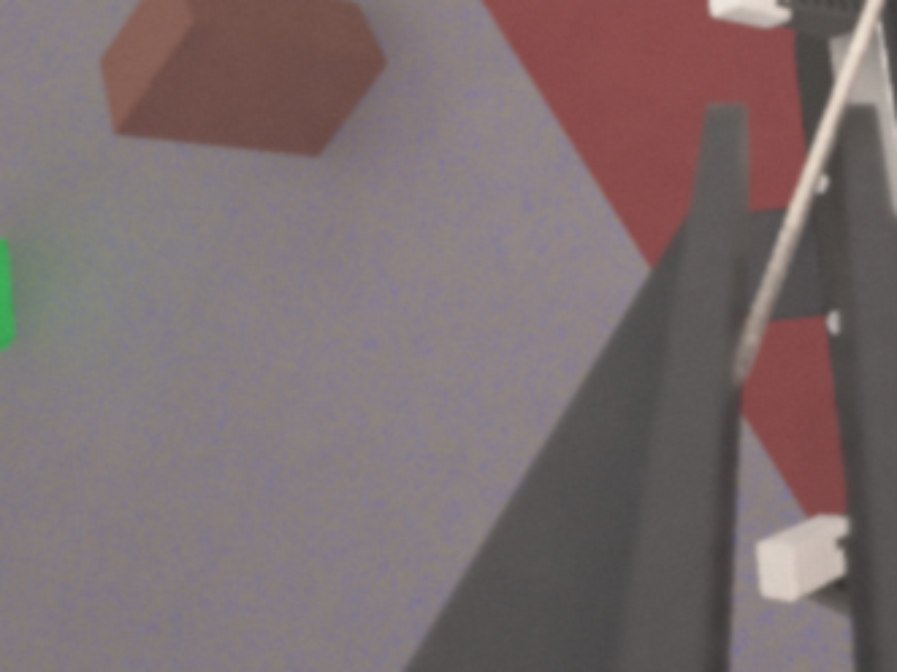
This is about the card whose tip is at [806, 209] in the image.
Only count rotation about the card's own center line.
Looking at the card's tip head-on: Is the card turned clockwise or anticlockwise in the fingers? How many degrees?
anticlockwise, 21.2°
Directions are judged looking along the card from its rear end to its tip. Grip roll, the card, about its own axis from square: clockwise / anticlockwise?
clockwise
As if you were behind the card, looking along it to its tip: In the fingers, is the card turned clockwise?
yes
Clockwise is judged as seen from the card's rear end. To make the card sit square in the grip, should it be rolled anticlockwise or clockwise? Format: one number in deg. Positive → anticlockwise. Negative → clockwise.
21.2
